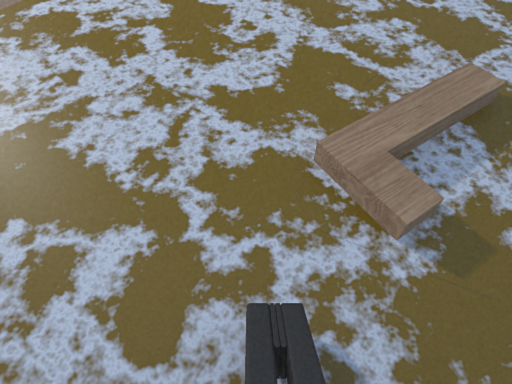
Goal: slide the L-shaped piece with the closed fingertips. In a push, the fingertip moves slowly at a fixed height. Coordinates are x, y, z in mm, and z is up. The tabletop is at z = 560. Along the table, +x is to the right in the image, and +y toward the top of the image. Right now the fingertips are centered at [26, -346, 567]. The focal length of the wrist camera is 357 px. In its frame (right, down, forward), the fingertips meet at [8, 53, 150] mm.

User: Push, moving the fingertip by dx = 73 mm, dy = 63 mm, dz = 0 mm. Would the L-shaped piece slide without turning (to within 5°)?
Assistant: No.
